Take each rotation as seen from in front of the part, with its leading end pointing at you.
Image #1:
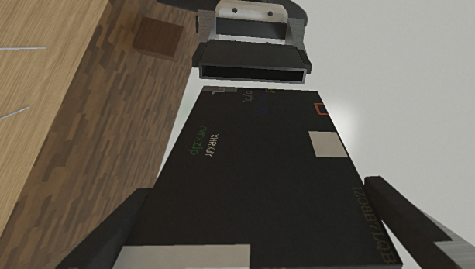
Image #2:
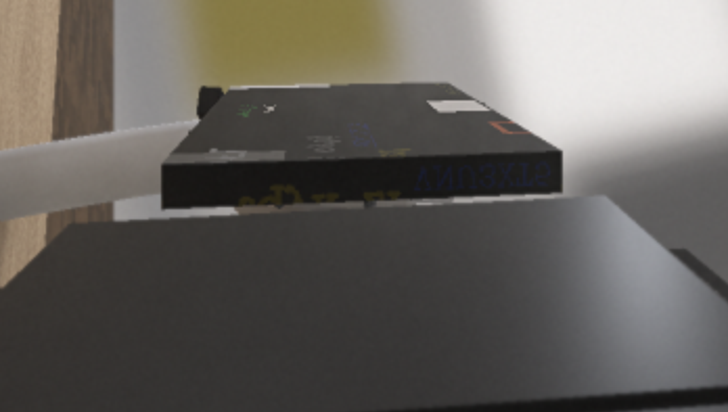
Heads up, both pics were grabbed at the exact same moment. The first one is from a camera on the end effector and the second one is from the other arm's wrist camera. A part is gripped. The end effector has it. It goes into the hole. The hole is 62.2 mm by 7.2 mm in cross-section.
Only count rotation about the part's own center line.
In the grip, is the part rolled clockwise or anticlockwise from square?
Anticlockwise

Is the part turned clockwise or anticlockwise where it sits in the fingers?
Anticlockwise
